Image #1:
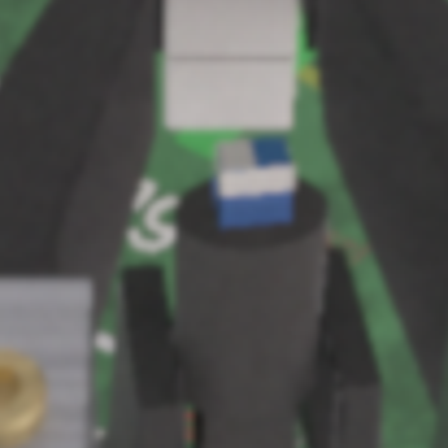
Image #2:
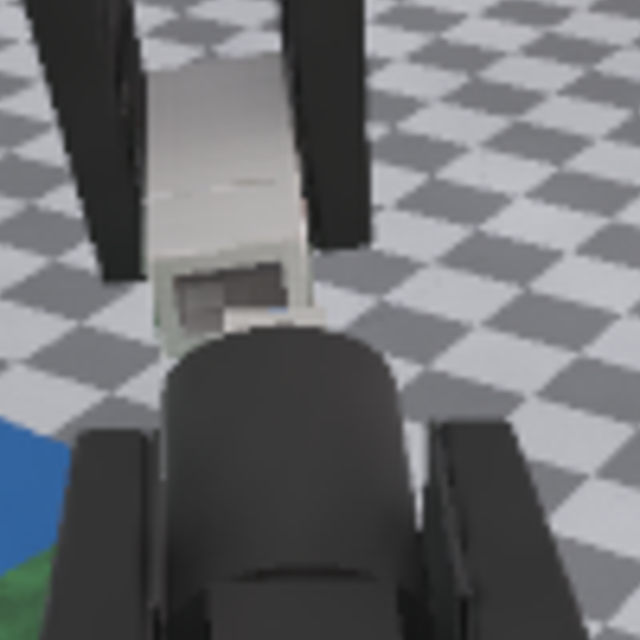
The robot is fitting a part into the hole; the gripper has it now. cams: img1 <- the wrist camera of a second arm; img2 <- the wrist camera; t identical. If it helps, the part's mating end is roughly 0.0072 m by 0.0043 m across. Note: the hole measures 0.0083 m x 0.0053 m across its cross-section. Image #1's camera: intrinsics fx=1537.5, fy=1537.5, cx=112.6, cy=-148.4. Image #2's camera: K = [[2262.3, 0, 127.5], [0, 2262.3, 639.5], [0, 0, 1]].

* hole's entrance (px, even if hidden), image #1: (226, 97)
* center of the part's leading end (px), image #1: (254, 153)
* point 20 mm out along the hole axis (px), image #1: (222, 235)
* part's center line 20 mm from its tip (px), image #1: (248, 284)
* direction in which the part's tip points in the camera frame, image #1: [-0.02, -0.82, -0.57]
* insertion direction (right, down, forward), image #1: [-0.02, -0.82, -0.57]
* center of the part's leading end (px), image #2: (273, 333)
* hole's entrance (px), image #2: (232, 299)
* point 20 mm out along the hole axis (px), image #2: (240, 444)
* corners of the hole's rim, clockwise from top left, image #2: (171, 276), (282, 260), (291, 322), (182, 338)
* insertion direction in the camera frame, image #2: [0.01, -0.61, 0.79]
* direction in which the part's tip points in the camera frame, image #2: [0.01, -0.61, 0.79]
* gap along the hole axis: 7 mm
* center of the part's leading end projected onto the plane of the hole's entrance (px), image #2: (269, 286)
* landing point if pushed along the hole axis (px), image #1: (256, 102)
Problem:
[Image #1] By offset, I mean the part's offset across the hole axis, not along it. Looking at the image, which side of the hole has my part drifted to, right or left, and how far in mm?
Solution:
Right, 3 mm
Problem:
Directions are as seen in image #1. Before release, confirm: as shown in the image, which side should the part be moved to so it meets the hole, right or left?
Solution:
Left
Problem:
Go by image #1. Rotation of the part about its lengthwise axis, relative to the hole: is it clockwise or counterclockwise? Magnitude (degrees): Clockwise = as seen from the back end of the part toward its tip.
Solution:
7 deg clockwise
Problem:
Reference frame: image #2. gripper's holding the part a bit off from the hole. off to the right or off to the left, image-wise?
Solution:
to the right
